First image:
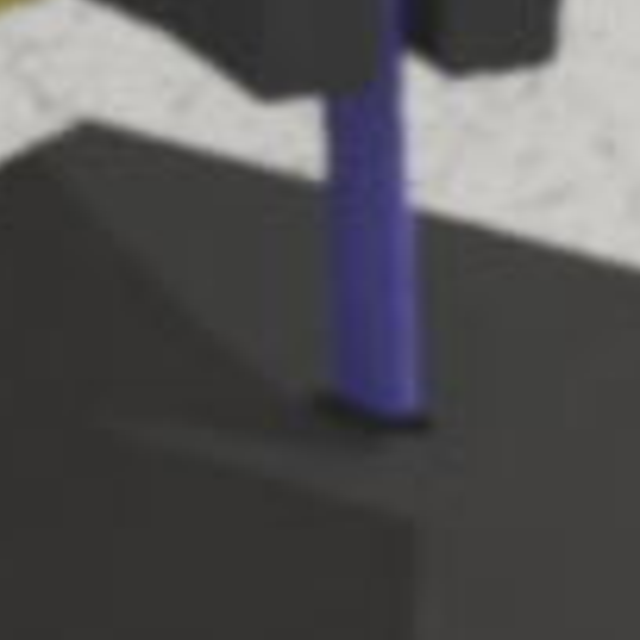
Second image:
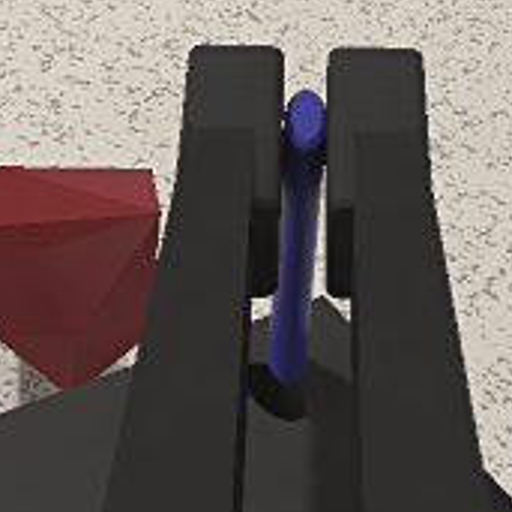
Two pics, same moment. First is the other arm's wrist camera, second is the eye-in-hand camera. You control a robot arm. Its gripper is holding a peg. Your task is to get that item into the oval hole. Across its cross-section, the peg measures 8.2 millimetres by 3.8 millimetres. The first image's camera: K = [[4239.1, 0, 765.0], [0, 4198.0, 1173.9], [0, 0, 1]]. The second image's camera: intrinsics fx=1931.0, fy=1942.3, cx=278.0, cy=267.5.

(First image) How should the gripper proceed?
Tilt the peg's back end 4° to the right and 2° toward the viewer, pivoting on its tip. Roll it 31° anticlockwise, as seen from its back end. Move the peg 2.7 mm away from the viewer. Then push it straight in.
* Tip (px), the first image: (374, 399)
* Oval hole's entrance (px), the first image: (369, 413)
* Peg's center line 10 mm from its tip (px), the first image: (368, 246)
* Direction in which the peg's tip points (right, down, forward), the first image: [-0.01, 0.85, 0.53]
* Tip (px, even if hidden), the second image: (287, 356)
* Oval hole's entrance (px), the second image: (274, 391)
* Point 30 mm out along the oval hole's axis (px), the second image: (276, 133)
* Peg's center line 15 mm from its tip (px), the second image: (296, 241)
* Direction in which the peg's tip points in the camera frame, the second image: [-0.05, 0.73, 0.68]
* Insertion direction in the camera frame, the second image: [-0.01, 0.78, 0.63]
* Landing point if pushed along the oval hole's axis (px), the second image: (286, 374)
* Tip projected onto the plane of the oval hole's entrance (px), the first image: (373, 432)

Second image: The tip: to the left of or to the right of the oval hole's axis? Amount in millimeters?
Right, 1.1 mm

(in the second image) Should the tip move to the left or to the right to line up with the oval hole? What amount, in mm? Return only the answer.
Left, 1.1 mm

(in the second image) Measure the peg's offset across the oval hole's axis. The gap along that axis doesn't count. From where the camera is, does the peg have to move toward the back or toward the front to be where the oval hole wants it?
front

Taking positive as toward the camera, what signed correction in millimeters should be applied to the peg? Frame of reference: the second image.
+2.5 mm
